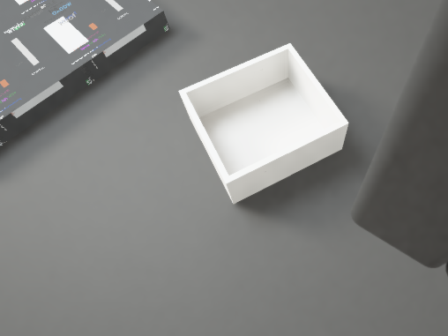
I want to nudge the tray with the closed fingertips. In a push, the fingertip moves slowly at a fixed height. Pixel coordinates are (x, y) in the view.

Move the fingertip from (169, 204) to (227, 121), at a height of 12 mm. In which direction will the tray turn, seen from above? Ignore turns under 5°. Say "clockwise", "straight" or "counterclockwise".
clockwise
